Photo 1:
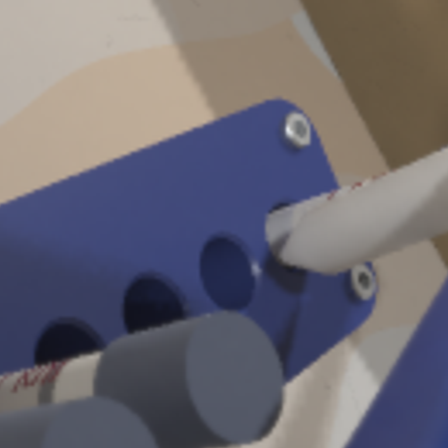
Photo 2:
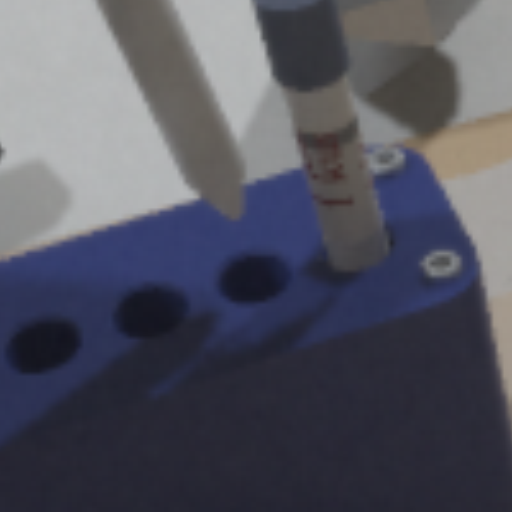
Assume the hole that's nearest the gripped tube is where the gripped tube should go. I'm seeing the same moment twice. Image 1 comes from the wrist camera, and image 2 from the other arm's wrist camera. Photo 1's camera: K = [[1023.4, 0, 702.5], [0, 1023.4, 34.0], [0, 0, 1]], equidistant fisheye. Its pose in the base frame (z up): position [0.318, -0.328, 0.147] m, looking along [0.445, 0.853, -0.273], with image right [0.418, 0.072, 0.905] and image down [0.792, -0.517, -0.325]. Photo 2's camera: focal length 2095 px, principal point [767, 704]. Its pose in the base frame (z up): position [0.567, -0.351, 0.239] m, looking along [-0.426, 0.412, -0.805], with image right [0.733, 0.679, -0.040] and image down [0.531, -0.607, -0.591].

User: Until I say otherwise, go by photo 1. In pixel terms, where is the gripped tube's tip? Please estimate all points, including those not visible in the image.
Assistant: [287, 255]
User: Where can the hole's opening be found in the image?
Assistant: [230, 273]
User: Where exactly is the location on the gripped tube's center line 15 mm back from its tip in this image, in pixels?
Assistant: [367, 223]
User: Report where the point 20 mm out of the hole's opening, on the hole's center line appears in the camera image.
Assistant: [345, 239]
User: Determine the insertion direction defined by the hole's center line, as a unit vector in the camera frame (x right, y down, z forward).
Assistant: [-0.91, 0.32, 0.27]
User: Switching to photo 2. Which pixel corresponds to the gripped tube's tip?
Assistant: [235, 215]
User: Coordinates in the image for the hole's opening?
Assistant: [253, 276]
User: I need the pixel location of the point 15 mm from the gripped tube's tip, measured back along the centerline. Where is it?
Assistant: [190, 119]
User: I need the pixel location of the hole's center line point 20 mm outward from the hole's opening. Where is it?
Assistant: [215, 155]
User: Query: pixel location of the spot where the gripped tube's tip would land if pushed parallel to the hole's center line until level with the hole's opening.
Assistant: [254, 275]
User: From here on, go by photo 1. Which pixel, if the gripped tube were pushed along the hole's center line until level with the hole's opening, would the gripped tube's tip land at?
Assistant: [231, 272]
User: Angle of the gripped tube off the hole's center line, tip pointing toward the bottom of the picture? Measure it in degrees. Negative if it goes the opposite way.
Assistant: 3.3
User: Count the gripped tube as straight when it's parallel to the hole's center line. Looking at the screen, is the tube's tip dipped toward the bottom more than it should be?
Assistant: Yes
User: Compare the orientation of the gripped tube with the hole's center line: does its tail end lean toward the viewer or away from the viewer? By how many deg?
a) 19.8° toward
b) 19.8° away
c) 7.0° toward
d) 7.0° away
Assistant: c
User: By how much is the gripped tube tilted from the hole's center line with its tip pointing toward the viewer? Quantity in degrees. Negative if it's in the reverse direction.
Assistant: -7.0
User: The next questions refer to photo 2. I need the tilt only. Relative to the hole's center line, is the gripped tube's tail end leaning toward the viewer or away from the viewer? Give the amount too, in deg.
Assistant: 4.0° away
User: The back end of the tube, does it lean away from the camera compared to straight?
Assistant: Yes
